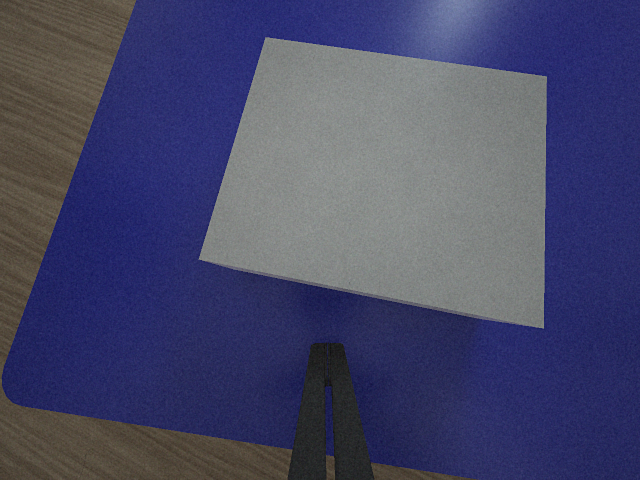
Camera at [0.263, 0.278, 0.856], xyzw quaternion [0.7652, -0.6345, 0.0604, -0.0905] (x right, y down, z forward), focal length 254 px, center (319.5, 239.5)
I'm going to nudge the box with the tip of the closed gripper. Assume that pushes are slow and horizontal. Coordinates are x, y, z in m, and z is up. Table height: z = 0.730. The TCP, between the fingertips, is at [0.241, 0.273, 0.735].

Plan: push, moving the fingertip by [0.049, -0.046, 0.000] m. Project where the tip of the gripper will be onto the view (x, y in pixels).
[441, 258]

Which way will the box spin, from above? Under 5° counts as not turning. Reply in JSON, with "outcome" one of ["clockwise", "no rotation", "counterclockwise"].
{"outcome": "counterclockwise"}
